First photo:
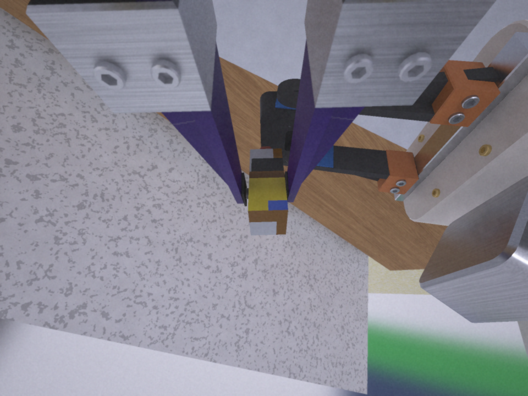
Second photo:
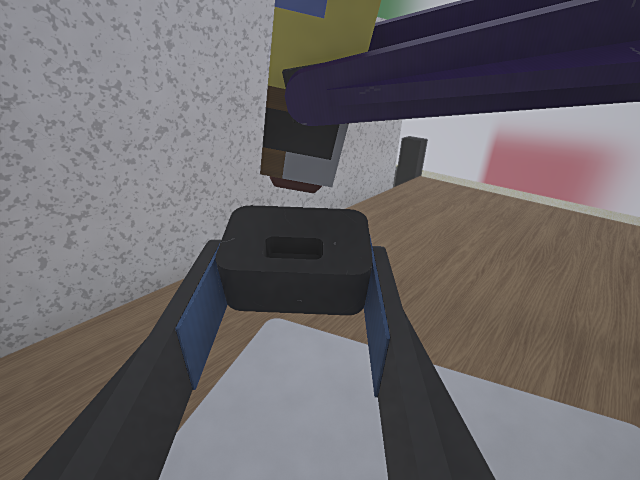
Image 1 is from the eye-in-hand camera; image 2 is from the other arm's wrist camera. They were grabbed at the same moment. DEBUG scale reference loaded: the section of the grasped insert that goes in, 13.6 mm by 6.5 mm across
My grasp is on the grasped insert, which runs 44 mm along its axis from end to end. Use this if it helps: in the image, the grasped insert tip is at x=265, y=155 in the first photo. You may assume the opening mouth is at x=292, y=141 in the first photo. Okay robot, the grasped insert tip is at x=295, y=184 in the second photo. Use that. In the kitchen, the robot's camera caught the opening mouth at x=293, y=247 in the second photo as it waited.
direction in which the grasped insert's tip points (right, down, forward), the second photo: [-0.19, 0.73, 0.66]
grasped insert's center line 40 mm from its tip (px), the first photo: x=267, y=215
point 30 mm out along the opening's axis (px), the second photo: x=289, y=133
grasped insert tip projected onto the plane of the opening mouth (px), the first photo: x=265, y=142
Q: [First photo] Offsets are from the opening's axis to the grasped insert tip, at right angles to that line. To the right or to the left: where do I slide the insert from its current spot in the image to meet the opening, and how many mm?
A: To the right, 14.6 mm
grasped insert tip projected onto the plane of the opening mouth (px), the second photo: x=296, y=212
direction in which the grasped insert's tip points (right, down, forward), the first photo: [-0.02, -0.75, 0.66]
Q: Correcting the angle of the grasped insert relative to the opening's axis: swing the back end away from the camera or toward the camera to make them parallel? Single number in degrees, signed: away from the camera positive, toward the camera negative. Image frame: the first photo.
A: +10
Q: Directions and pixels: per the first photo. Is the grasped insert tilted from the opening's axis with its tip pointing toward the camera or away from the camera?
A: away
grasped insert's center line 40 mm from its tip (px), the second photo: x=326, y=5
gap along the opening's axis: 9.3 mm
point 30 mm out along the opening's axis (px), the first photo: x=297, y=186
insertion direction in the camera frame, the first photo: [-0.02, -0.85, 0.52]
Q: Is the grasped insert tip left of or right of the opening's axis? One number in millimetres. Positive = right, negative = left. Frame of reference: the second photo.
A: +1.0
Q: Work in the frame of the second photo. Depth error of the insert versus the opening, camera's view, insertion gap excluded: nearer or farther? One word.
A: farther
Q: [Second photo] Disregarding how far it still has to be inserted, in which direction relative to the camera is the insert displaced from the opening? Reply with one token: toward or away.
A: away
